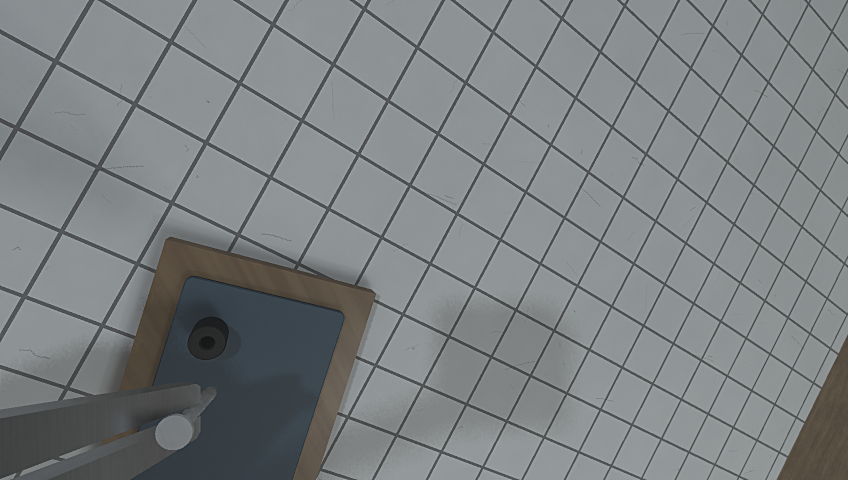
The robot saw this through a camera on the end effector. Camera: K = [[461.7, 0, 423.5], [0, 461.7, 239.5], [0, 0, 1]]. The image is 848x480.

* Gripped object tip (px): [215, 387]
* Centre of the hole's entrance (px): [207, 343]
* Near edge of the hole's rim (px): [208, 337]
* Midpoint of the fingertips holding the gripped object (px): [195, 407]
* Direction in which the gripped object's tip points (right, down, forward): [-0.16, 0.00, 0.99]
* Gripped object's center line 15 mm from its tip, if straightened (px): [208, 414]
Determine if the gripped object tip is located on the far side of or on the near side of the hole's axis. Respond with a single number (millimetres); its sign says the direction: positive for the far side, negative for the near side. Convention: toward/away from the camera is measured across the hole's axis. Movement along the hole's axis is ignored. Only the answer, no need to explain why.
-2.4
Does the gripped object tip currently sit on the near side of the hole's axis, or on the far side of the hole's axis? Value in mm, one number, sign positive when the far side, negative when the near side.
-2.4
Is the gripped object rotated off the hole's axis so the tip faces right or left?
Right
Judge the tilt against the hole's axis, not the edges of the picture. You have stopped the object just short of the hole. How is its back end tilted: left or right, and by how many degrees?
Left, 11°
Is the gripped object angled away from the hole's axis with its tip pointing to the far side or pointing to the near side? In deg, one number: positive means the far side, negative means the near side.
+5
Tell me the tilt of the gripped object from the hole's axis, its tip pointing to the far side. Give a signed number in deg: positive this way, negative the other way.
+5
